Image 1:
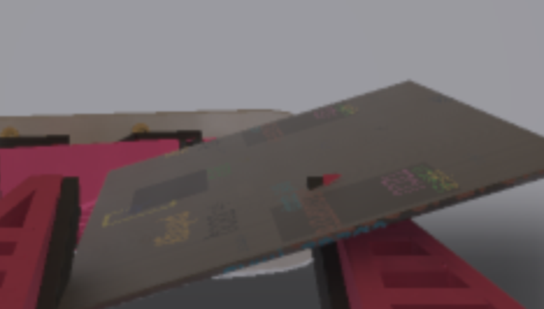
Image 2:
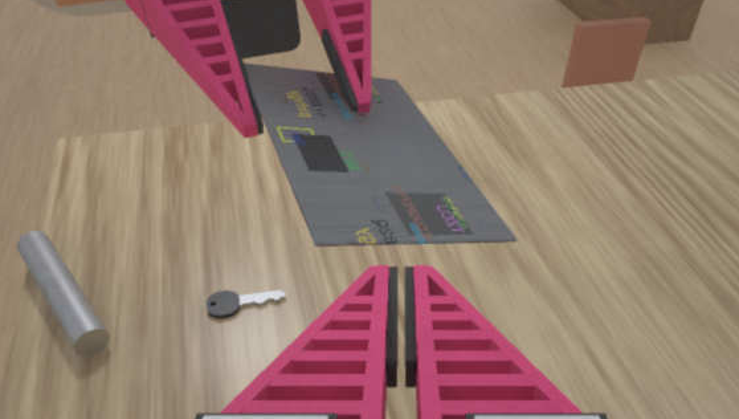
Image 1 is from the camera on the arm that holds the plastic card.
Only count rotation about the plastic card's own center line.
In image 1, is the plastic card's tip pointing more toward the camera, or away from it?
away
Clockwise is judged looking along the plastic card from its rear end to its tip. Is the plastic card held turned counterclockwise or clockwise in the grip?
counterclockwise
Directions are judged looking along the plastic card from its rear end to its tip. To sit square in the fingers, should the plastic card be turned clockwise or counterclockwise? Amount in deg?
17° clockwise
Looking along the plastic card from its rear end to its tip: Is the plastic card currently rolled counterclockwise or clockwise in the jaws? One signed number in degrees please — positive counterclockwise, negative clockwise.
17
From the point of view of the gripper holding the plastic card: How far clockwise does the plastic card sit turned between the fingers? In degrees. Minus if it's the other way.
-17
